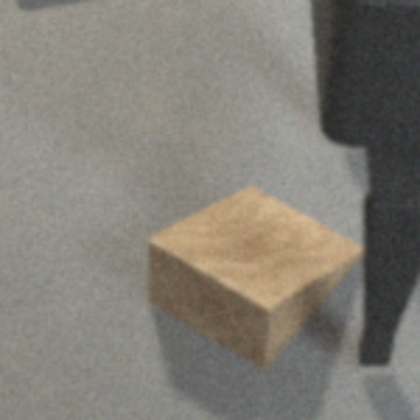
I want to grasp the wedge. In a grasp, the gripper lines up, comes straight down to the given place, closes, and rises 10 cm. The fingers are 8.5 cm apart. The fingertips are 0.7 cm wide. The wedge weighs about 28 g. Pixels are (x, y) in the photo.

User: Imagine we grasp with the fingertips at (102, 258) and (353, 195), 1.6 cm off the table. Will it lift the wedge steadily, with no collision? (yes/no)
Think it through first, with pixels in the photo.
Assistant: Way in: clear.
The fingers overlap it by 1.1 cm from their tips.
They meet a corner or a slope.
That's too steep for friction to hold.
Answer: no
